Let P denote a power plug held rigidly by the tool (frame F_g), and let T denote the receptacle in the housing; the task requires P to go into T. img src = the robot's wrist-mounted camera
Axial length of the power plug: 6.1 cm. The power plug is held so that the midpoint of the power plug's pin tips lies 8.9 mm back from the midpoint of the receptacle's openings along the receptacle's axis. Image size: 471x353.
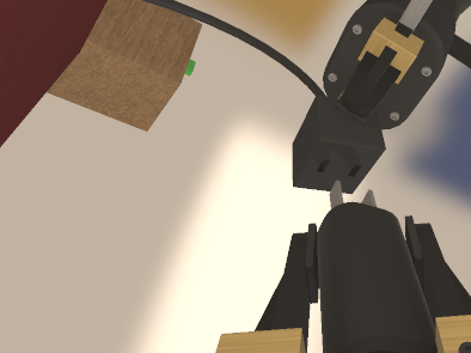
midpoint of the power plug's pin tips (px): [350, 191]
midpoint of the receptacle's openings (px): [339, 168]
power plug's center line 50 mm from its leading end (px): [377, 328]
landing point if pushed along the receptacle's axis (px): [348, 170]
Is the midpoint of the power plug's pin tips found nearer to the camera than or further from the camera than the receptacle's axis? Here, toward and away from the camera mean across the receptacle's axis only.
further
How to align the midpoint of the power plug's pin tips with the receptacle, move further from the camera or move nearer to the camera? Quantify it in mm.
nearer, 1.8 mm
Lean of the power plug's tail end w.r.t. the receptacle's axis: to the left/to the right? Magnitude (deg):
right, 2°
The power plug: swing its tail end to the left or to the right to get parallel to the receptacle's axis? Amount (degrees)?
left, 2°
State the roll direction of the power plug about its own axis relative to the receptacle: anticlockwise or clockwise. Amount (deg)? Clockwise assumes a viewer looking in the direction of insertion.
clockwise, 3°
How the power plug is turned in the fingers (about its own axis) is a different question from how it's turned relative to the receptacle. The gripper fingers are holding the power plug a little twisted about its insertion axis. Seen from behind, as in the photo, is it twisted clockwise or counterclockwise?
Clockwise
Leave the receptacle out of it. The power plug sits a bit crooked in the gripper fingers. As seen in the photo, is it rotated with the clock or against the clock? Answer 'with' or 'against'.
with
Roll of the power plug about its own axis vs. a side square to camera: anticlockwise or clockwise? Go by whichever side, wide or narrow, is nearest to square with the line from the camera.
clockwise
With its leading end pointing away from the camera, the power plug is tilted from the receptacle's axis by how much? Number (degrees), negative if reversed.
20
